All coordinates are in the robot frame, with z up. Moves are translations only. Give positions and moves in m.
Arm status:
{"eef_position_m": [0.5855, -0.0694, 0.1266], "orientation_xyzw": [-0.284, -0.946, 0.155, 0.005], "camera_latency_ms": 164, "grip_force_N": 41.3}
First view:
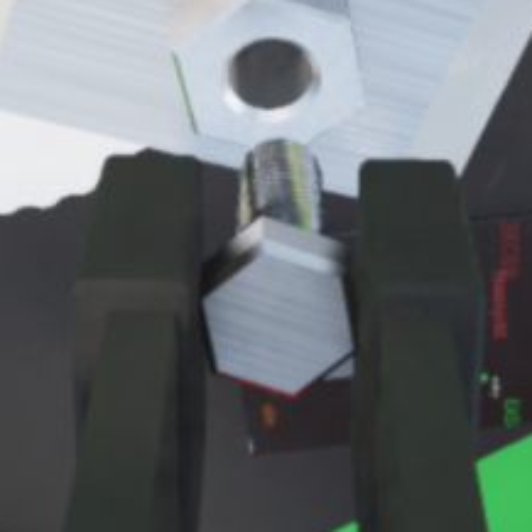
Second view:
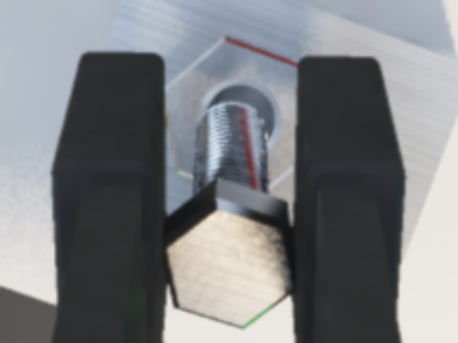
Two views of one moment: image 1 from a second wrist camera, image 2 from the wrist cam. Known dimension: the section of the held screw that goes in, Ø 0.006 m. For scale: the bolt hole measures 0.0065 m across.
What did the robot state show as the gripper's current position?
[0.5855, -0.0694, 0.1266]
